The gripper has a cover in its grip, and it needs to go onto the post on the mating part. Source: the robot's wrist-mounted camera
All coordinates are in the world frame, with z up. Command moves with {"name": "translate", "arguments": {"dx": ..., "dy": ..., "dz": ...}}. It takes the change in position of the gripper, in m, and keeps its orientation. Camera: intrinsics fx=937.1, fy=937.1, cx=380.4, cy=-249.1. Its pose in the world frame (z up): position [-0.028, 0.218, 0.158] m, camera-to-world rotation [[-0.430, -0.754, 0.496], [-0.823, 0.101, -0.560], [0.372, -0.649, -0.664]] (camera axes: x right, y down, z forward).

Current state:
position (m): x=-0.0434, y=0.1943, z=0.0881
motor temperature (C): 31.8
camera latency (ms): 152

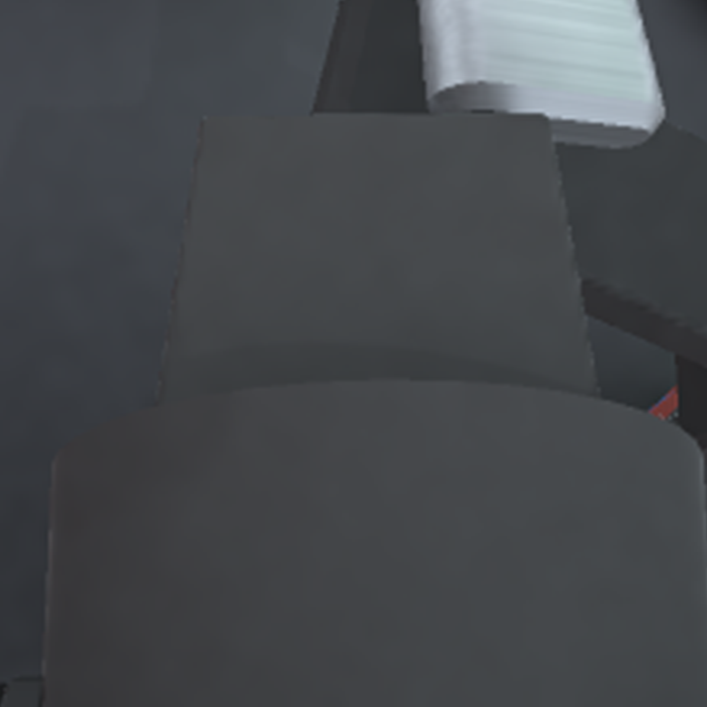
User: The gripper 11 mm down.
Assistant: {"name": "translate", "arguments": {"dx": 0.0000, "dy": 0.0000, "dz": -0.0110}}
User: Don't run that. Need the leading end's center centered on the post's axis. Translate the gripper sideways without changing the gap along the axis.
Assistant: {"name": "translate", "arguments": {"dx": -0.0063, "dy": -0.0139, "dz": 0.0040}}
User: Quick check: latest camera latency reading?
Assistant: 152 ms
